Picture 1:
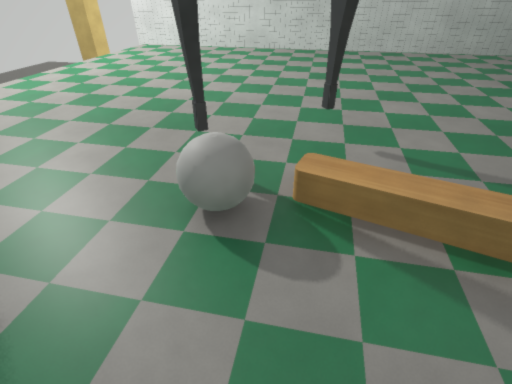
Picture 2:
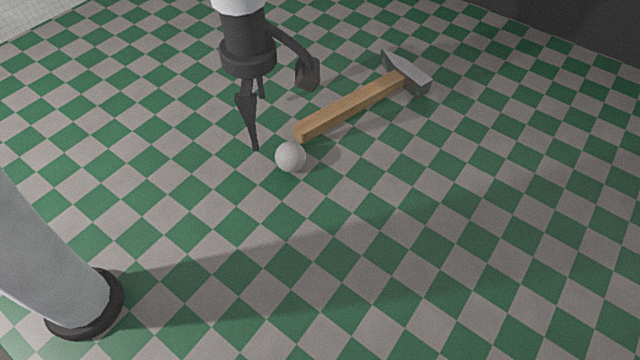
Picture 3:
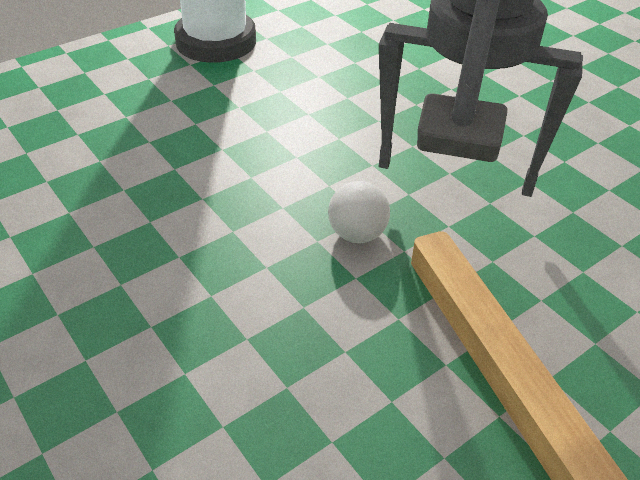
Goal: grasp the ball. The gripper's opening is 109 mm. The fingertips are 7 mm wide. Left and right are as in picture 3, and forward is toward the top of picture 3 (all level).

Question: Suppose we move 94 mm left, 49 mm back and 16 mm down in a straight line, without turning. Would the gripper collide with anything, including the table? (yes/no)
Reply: yes
